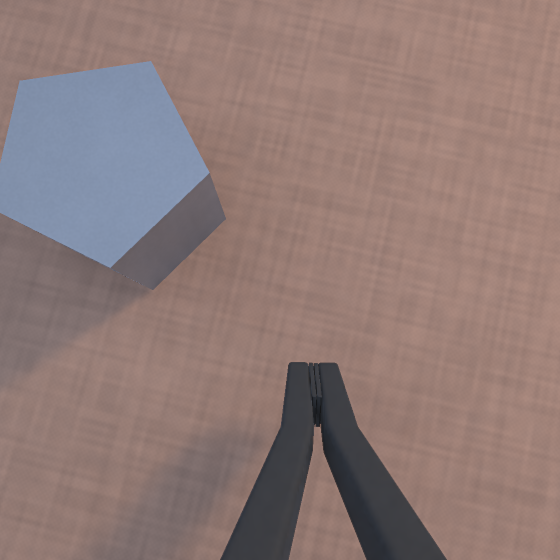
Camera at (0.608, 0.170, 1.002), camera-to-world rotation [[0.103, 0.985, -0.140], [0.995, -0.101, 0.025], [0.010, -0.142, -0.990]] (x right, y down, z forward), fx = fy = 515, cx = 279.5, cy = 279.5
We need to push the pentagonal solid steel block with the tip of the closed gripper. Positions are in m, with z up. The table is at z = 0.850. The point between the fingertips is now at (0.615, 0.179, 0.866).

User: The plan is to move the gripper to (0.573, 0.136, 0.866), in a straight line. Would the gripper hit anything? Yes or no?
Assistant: Yes
